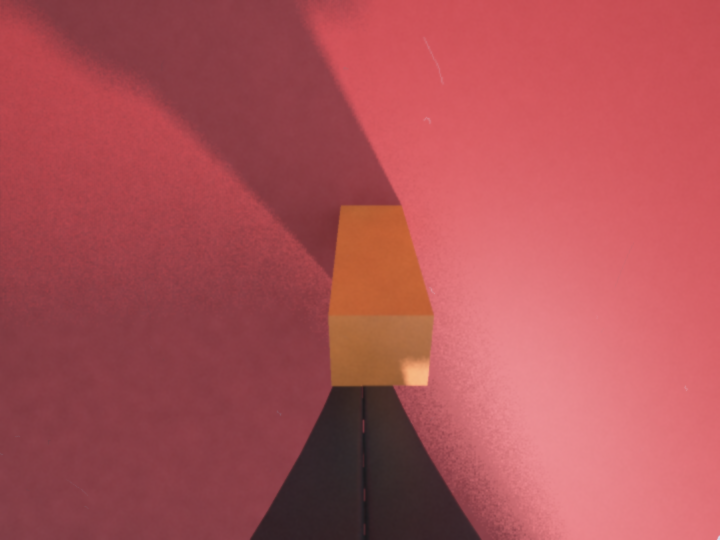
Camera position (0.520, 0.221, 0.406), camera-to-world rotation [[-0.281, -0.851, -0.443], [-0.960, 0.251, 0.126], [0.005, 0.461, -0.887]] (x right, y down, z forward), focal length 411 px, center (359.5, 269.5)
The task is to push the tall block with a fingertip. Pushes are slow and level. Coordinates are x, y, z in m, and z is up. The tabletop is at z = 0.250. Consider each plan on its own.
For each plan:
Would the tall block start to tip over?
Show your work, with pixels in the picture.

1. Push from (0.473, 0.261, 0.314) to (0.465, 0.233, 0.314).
Center of mass: (374, 275)
Path: (260, 299) to (371, 299)
The push is 0.064 m up, and the edge of the base is 0.013 m past the center of mass.
Tipping takes table friction over about 0.2, and most tables have more.
Answer: Yes.

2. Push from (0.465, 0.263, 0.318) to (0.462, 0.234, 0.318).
Center of mass: (374, 275)
Path: (261, 335) to (370, 319)
The push is 0.068 m up, and the edge of the base is 0.012 m past the center of mass.
Tipping takes table friction over about 0.2, and most tables have more.
Answer: Yes.
